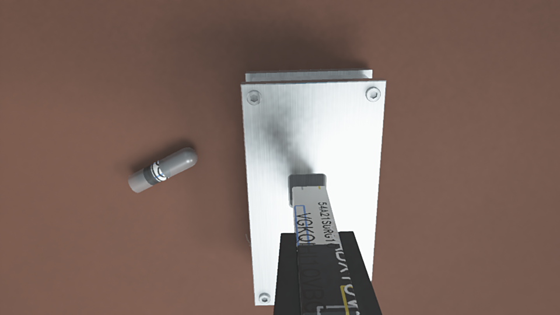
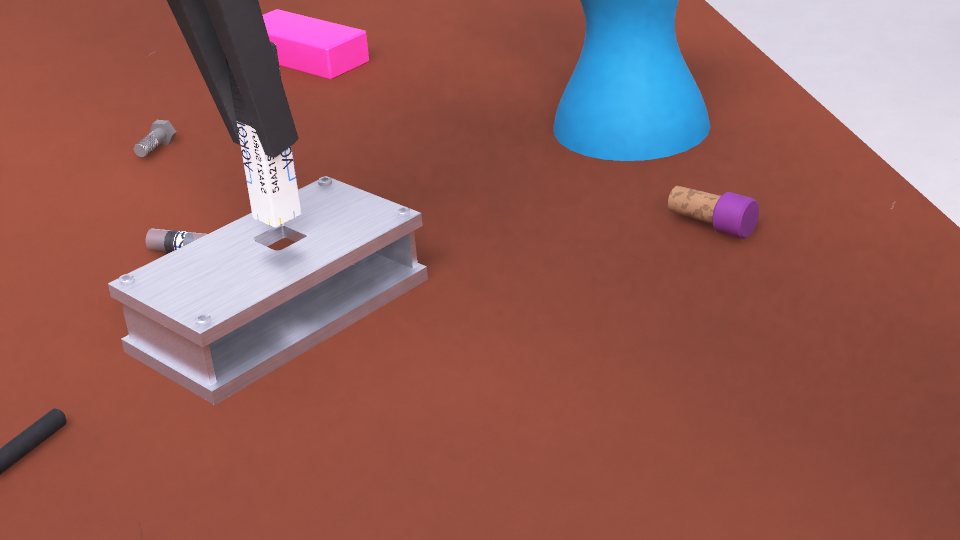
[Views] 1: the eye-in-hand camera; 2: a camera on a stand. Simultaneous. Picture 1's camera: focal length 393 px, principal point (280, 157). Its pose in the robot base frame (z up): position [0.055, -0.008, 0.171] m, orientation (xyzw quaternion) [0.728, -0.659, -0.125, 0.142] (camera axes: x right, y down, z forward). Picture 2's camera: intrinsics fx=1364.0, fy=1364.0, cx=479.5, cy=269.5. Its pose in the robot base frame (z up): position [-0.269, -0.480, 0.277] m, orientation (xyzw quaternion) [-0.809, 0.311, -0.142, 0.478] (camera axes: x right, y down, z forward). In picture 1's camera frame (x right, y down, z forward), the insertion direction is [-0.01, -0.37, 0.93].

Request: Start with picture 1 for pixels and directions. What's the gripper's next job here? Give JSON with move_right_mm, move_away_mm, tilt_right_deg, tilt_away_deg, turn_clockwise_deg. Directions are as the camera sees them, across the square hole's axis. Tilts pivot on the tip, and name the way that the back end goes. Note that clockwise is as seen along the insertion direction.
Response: {"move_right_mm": -0.2, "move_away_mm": -0.1, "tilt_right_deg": 0, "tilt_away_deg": 0, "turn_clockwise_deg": 0}
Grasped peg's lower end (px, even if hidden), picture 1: (309, 200)
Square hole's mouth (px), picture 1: (307, 190)
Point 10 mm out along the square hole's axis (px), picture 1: (308, 201)
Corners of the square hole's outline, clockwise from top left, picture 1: (289, 175), (325, 174), (324, 206), (290, 206)
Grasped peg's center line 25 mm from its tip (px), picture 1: (314, 231)
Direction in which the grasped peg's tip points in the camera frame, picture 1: [-0.01, -0.37, 0.93]
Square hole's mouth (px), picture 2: (280, 236)
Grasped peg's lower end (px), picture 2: (277, 217)
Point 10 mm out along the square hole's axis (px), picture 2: (277, 215)
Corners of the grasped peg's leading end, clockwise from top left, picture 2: (255, 219), (279, 207), (299, 215), (275, 227)
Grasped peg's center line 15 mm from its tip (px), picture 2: (272, 185)
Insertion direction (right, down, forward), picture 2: [0.07, 0.86, 0.50]
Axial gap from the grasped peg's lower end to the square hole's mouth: 9.3 mm
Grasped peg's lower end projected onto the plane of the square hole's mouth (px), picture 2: (280, 237)
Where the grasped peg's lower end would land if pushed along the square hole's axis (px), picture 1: (307, 191)

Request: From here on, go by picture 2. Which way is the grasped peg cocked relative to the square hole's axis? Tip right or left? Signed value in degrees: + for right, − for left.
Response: 0.0

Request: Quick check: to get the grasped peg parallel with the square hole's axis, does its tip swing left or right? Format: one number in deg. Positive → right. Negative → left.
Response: 0.0

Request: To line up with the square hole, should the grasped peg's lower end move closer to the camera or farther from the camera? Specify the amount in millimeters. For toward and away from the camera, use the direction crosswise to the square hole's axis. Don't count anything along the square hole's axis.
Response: 0.2 mm farther
